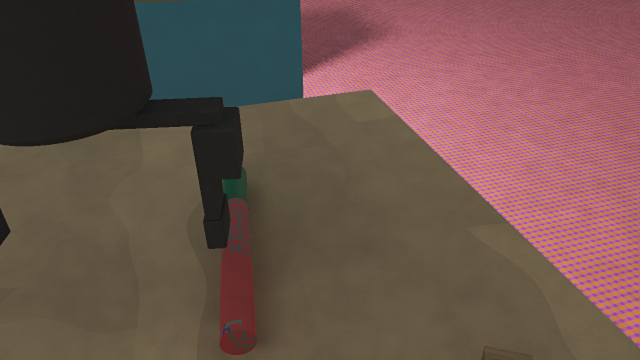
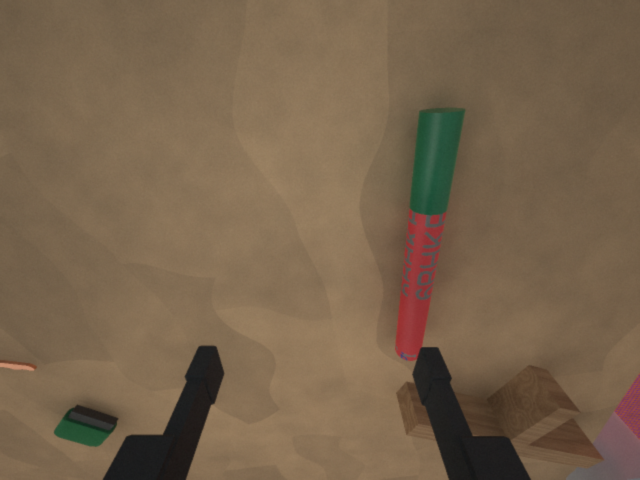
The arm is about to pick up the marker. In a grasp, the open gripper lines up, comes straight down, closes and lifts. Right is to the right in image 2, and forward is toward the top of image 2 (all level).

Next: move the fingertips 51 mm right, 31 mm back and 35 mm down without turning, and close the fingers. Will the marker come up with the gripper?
Yes

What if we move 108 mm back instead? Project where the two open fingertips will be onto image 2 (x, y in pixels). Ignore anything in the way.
(251, 460) and (386, 460)

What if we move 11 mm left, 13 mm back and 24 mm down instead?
(220, 336) and (379, 337)

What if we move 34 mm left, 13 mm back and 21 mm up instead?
(132, 422) and (346, 423)

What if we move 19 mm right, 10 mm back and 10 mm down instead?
(267, 354) and (442, 355)

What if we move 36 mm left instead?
(145, 360) and (340, 361)

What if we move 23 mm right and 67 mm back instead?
(280, 430) and (432, 430)

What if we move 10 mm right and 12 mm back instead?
(246, 375) and (432, 376)

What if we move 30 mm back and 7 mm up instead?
(228, 408) and (409, 409)
